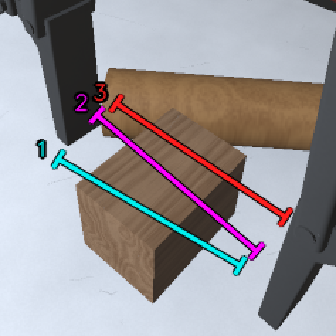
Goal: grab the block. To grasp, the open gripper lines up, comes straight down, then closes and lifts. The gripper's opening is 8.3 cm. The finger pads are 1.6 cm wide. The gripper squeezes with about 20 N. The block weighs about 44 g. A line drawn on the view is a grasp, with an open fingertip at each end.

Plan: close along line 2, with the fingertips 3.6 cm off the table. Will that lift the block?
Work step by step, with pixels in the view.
Open fingertips: (96, 115) and (256, 251)
Way in: clear.
The fingers overlap it by 0.3 cm from their tips.
Width at the pads: 3.7 cm
Once gripped, the pads press on it head-on.
Weight: about 44 g
Center of mass: (163, 200), 0.1 cm horizontally from the middle of where it's gripped
The pads can hold that.
Answer: Yes.
